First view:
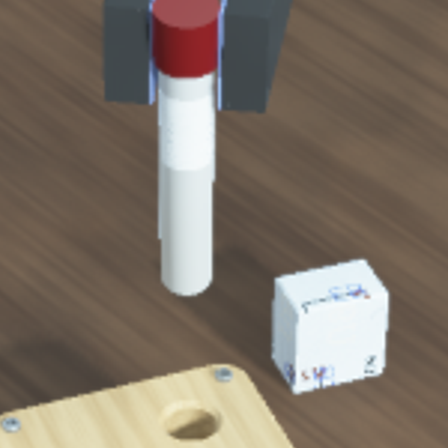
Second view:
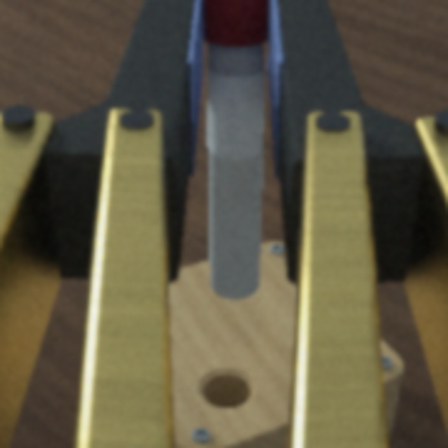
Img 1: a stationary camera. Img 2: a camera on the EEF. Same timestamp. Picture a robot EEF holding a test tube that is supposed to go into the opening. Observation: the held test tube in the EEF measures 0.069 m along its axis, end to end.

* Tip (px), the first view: (186,279)
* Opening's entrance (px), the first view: (190,420)
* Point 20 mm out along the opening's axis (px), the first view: (191,348)
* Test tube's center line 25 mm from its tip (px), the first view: (186,188)
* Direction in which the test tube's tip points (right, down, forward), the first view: [-0.02, 0.64, 0.77]
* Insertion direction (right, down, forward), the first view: [-0.02, 0.72, 0.69]
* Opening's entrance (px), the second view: (227,388)
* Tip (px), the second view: (234,287)
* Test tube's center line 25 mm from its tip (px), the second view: (235,187)
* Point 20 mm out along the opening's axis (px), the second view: (227,331)
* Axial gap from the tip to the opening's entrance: 36.4 mm
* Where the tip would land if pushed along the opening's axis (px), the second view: (233,395)
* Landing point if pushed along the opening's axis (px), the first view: (185,412)
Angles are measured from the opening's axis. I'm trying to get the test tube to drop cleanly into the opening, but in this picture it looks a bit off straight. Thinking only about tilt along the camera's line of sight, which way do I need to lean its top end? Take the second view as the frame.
Toward the camera
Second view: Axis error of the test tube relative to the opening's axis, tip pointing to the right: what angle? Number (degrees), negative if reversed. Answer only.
0
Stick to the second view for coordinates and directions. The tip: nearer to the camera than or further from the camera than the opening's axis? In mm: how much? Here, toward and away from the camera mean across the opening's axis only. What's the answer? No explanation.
Nearer, 2.6 mm
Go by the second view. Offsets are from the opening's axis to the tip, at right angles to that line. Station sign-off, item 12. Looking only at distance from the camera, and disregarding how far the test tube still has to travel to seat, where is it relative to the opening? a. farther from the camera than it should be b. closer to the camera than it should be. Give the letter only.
b
